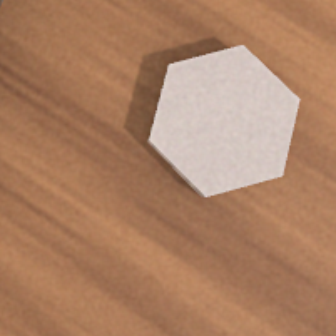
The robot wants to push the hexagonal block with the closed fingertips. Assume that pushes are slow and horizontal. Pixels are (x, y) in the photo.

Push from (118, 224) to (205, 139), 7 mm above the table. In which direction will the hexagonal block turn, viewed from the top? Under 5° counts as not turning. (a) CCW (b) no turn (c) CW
b
